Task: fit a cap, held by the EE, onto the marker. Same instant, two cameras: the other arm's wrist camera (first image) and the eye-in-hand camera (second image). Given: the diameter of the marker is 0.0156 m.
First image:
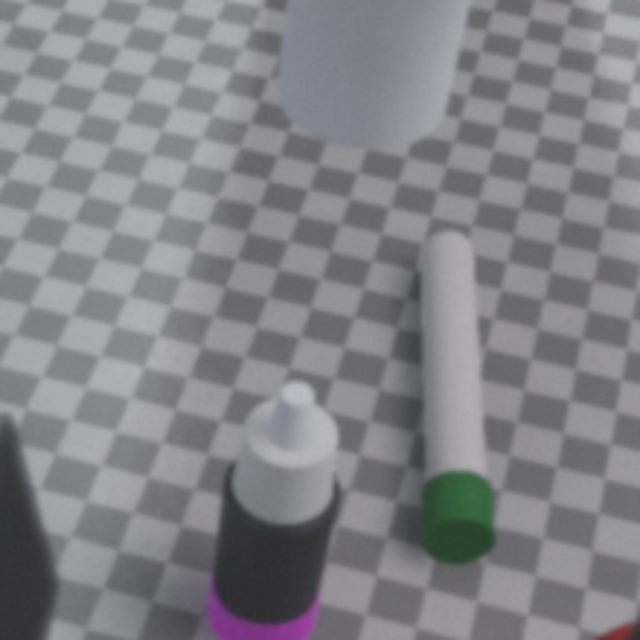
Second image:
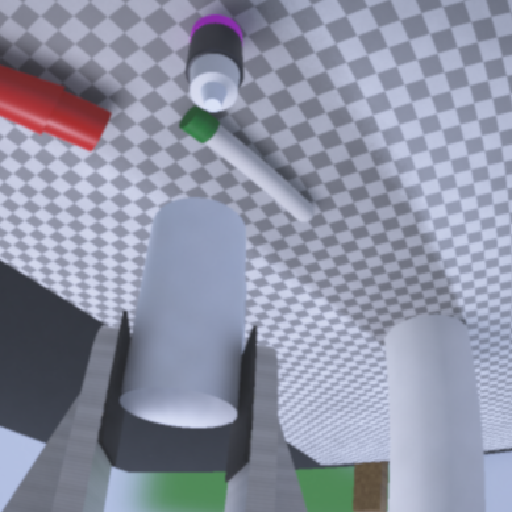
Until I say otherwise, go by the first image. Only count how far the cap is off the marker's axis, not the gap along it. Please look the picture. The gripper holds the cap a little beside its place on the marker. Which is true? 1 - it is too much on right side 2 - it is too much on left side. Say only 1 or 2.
1

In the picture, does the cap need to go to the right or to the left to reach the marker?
It needs to go to the left.

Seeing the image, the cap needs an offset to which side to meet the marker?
The left
